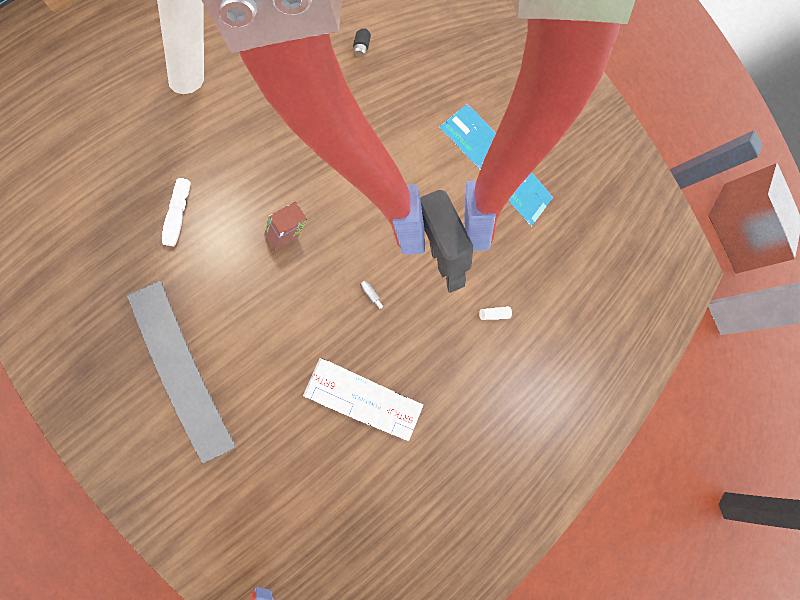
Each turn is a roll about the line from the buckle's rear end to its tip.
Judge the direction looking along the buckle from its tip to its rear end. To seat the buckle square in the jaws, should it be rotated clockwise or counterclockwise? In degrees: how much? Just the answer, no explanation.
counterclockwise, 21°
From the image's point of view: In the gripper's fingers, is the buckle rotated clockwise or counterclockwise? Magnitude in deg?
counterclockwise, 21°
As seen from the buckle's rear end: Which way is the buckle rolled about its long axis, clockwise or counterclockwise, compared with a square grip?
counterclockwise
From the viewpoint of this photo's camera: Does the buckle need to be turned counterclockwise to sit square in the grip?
no
